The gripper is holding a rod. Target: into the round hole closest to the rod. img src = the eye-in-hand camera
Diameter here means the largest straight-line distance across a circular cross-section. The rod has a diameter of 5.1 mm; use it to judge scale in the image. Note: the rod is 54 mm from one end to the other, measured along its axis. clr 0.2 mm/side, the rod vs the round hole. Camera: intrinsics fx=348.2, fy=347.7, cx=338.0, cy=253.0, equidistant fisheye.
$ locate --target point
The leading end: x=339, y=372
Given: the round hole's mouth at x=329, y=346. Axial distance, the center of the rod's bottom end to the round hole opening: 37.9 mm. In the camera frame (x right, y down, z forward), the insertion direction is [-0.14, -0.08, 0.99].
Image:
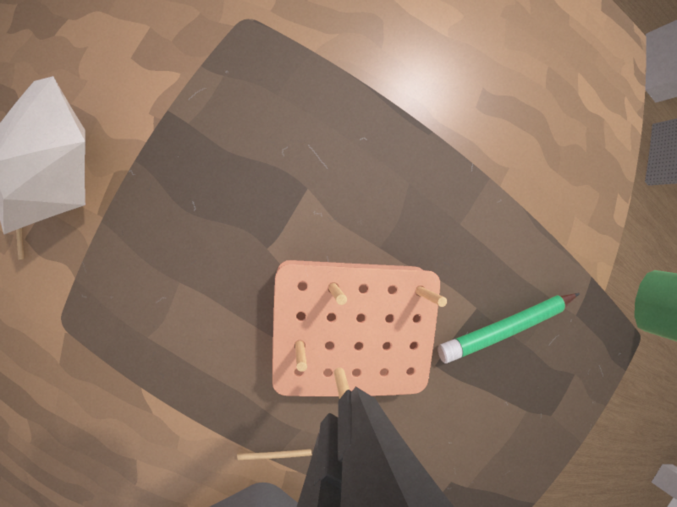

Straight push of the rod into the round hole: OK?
No. Tilt the rod's rear end 2° right, pivoting on its leading end. Then guide it straight in.

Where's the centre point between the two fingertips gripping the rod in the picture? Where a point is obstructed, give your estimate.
x=346, y=414

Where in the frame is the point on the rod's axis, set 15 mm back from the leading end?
x=342, y=385

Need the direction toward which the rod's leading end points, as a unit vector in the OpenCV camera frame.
[-0.10, -0.07, 0.99]

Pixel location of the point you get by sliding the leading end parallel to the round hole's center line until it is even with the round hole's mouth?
x=329, y=346

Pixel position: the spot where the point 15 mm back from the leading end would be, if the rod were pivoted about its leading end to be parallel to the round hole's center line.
x=343, y=385
